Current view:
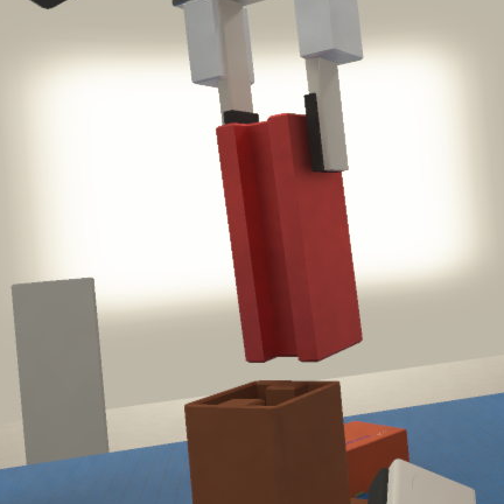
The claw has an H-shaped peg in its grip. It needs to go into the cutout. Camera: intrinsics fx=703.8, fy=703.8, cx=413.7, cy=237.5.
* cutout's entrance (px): (264, 392)
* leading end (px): (306, 352)
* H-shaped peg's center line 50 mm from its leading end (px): (292, 246)
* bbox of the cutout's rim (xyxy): [197, 382, 328, 405]
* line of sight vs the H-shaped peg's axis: 79°
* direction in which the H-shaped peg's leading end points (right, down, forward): [0.12, 0.99, 0.05]
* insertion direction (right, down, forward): [0.09, 1.00, -0.01]
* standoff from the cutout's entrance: 12 mm
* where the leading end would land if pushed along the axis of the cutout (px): (308, 378)
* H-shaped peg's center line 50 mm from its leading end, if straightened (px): (296, 246)
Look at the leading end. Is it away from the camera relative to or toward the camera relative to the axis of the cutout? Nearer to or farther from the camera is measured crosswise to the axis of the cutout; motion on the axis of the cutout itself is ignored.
away
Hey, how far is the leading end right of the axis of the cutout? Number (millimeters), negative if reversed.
20
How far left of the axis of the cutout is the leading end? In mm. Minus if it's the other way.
-20
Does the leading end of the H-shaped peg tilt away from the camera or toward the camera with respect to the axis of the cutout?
away
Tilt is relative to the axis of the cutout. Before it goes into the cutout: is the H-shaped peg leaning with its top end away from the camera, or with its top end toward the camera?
toward
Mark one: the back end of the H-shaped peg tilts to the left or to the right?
left
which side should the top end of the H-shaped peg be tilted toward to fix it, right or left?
right
